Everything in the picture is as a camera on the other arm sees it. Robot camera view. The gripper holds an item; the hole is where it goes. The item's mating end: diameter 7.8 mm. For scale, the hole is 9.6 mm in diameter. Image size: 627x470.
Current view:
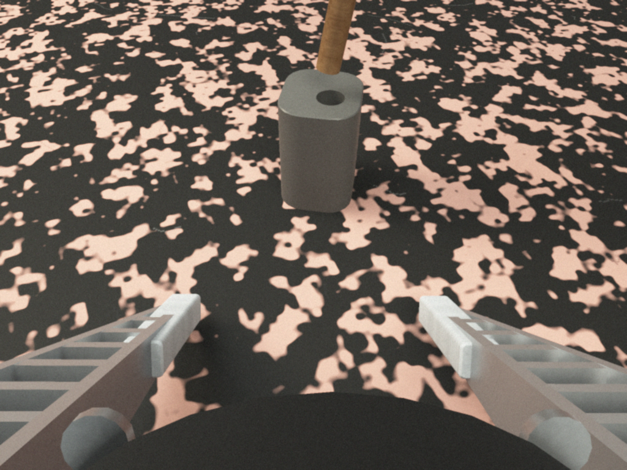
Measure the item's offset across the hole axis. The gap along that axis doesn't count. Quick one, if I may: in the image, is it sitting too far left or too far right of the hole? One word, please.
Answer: left
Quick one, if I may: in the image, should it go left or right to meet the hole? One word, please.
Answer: right
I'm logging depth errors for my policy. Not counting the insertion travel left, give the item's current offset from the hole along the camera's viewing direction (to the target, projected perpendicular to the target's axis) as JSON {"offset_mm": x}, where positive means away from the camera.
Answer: {"offset_mm": 2.5}
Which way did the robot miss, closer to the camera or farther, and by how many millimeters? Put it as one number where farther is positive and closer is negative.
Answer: +2.5 mm
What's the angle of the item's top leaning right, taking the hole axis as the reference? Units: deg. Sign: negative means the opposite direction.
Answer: 9
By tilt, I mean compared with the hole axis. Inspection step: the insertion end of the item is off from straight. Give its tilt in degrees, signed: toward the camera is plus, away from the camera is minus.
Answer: 4°
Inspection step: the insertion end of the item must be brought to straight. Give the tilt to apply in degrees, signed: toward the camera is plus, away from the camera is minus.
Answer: -4°
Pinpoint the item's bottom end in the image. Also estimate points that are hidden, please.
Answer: (327, 69)
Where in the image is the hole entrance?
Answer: (330, 97)
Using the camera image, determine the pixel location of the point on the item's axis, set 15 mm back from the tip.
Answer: (337, 21)
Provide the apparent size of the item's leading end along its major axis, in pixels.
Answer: 24 px
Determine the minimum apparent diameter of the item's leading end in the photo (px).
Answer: 10 px
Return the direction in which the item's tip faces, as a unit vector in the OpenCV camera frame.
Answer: [-0.18, 0.72, 0.67]
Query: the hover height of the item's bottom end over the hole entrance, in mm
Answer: 8.8 mm
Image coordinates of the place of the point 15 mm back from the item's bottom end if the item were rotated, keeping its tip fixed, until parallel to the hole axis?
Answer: (329, 22)
